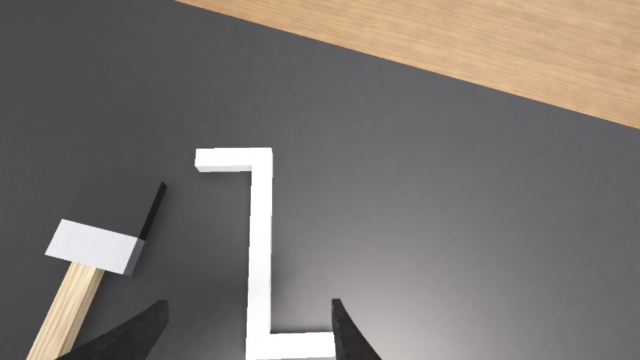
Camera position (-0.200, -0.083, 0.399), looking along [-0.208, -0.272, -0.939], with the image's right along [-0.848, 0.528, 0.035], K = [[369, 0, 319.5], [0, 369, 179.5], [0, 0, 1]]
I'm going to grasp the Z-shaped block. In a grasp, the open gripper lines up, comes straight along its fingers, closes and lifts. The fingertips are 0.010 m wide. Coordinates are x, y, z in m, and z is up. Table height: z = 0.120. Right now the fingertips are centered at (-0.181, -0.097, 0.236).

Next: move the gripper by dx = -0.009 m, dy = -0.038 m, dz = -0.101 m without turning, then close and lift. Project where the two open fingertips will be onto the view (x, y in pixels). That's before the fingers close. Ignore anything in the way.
(207, 256) and (303, 255)

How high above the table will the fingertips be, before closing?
0.016 m

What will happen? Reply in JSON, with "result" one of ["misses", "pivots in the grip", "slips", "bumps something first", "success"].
{"result": "misses"}

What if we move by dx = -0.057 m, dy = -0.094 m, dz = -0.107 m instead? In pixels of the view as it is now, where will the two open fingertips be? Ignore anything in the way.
(234, 162) and (319, 163)
